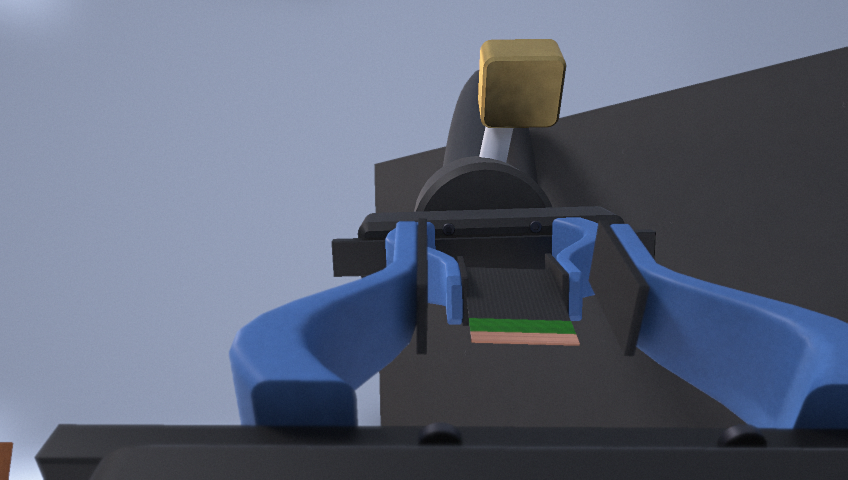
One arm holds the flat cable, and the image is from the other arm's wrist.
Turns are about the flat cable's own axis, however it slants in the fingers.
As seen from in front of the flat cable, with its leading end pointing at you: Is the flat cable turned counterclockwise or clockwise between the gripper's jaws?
clockwise
